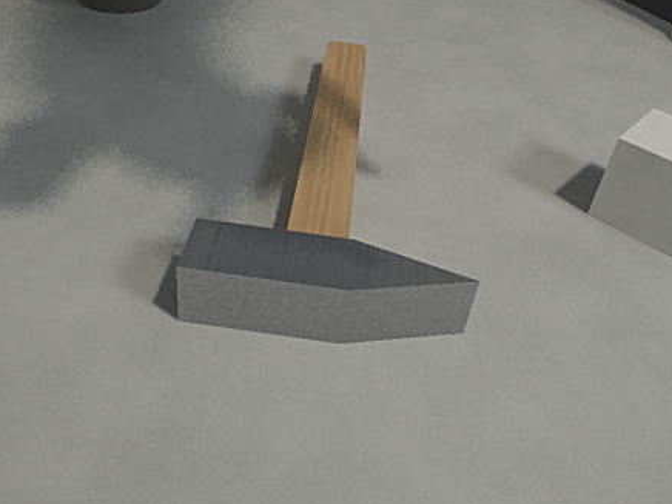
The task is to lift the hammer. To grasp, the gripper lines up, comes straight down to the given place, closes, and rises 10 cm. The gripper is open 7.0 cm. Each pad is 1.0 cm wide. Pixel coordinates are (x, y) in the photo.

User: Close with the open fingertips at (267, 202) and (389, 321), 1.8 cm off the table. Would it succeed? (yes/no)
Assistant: yes
